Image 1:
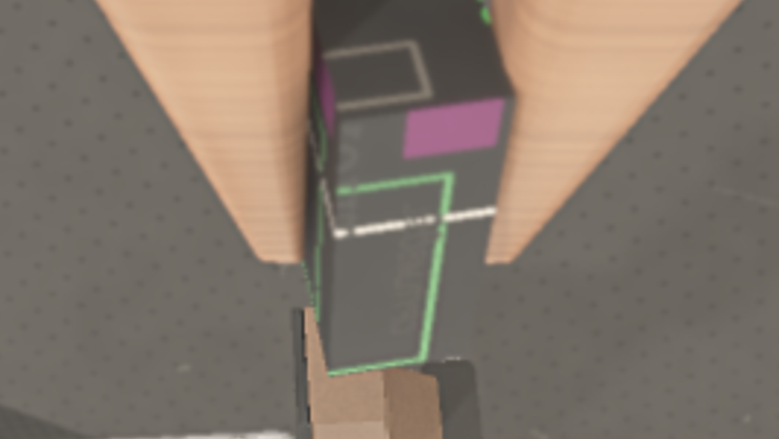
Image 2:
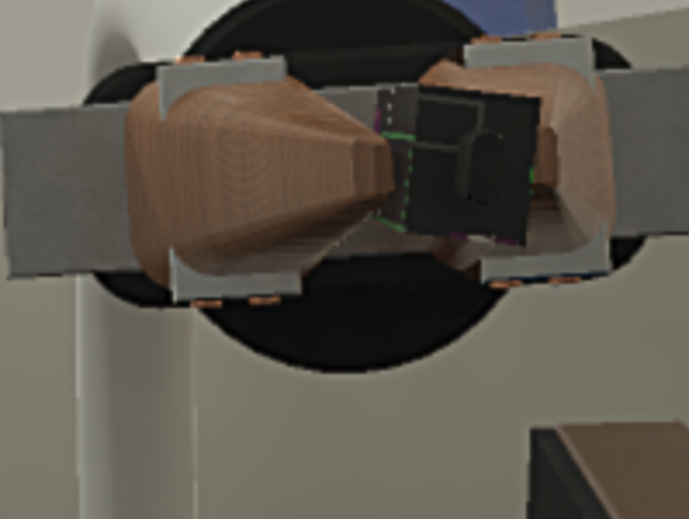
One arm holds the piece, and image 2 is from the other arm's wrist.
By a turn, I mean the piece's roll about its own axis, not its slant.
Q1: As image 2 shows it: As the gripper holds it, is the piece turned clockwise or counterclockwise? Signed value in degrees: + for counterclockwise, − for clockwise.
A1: -11
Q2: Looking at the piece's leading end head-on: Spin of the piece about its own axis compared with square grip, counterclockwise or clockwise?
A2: clockwise
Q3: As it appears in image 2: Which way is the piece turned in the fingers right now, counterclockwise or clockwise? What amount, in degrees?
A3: 11° clockwise
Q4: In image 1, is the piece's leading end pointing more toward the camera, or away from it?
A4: away
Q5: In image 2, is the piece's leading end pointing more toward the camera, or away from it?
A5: toward
